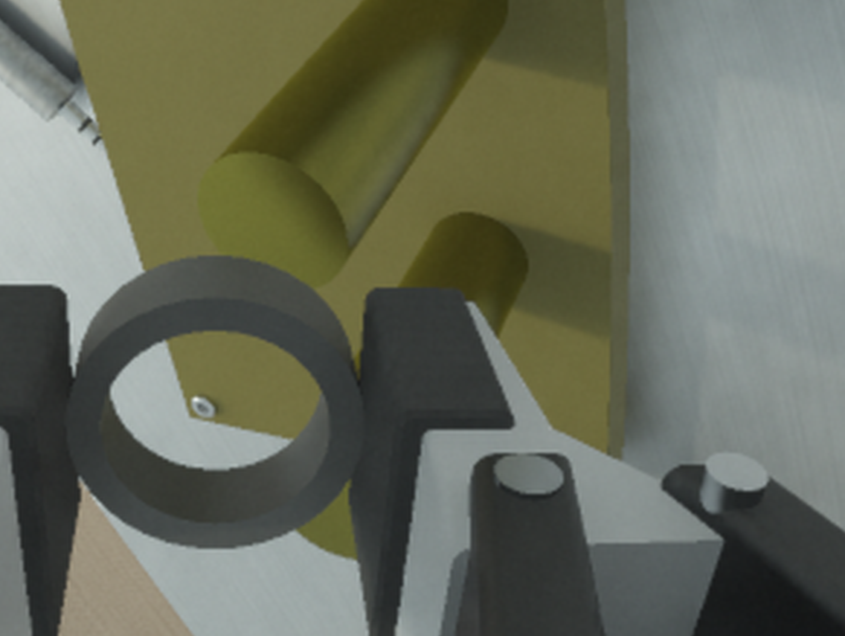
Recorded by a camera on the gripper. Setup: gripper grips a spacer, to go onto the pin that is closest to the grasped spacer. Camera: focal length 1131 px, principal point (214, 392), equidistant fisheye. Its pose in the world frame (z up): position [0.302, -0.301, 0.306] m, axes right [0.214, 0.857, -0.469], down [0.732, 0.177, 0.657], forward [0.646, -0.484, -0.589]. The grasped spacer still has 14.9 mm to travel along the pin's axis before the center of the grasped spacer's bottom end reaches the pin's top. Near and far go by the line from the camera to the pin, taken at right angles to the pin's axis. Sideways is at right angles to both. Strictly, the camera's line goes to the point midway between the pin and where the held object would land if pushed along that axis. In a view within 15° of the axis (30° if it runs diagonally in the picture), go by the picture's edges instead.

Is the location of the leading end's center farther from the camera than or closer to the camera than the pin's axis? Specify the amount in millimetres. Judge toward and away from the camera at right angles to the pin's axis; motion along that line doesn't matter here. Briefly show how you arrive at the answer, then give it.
Leading end at (215, 381), pin at (270, 224)
Gap along the axis ≈ 14.9 mm
Pushed straight on, it lands at (283, 286)
Its miss has a component of 42.2 px farther from the camera
Scale that way ≈ 6.87 px/mm
Offset = 42.2 / 6.87 = 6.1 mm
Answer: Farther, 6.1 mm
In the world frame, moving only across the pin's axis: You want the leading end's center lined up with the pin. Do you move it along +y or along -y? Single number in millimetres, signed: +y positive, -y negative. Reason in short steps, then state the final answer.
Move right ≈ -4.8 mm, along [0.63, 0.78, 0.00]
Move farther from the camera ≈ -6.1 mm, along [0.78, -0.63, 0.00]
y: -4.8 × 0.78 + -6.1 × -0.63 = 0.1 mm
Answer: +0.1
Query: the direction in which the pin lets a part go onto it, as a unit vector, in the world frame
[0.00, 0.00, -1.00]
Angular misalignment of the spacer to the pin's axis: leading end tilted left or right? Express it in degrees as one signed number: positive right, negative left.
-16
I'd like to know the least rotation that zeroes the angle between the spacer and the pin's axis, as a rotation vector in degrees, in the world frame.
[30, 11, 0]
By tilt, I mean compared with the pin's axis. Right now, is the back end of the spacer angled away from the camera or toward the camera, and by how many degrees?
Toward the camera, 28 degrees
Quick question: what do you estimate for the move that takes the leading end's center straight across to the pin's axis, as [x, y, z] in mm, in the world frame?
[-7.8, 0.1, 0.0]
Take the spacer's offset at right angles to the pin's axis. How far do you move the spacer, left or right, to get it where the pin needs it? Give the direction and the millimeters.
4.8 mm left
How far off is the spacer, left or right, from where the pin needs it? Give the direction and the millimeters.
4.8 mm right
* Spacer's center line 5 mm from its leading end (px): (215, 409)
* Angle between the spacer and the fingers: 0°
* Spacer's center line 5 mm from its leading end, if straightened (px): (189, 417)
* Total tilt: 32°
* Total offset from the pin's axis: 7.8 mm
